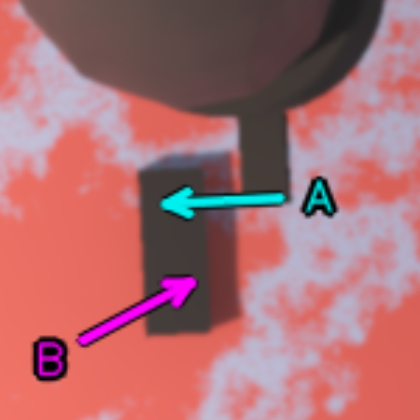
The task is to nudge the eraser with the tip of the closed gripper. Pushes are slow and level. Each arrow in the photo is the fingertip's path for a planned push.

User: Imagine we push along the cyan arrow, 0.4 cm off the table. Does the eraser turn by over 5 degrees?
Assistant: Yes

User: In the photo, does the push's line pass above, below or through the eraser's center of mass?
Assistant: Above it

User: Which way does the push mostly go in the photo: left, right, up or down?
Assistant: left

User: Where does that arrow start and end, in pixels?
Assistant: From (280, 198) to (166, 203)
